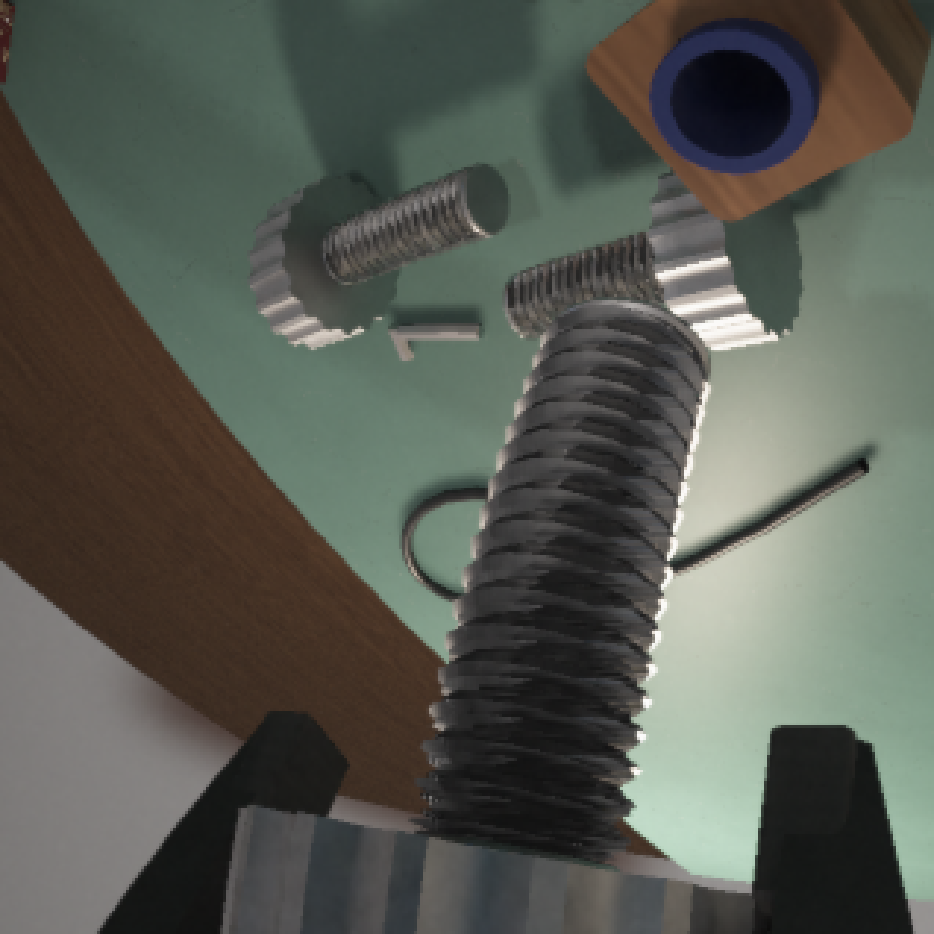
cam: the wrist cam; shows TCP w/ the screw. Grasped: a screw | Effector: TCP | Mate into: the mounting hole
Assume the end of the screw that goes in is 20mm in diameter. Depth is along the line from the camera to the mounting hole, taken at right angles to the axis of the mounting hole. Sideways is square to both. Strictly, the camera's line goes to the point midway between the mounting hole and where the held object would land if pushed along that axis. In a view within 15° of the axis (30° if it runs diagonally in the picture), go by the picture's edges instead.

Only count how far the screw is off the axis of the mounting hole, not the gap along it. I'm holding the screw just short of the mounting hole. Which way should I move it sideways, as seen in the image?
Left.

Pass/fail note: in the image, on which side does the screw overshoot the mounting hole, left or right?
Right

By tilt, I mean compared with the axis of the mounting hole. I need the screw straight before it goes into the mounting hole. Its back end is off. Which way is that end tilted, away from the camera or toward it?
Away from the camera.

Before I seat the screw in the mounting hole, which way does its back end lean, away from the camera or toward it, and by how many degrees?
Away from the camera, by 3 degrees.

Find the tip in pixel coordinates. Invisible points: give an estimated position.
x=628, y=354

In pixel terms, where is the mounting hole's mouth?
x=729, y=104

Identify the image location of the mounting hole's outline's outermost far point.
x=702, y=149

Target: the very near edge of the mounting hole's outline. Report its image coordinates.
x=760, y=57

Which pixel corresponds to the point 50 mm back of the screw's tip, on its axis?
x=523, y=809

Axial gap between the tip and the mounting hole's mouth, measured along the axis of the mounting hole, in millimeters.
66 mm

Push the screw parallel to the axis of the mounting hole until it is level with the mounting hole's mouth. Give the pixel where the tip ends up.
x=760, y=111

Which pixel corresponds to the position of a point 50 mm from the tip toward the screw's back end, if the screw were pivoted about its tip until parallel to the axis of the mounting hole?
x=467, y=787
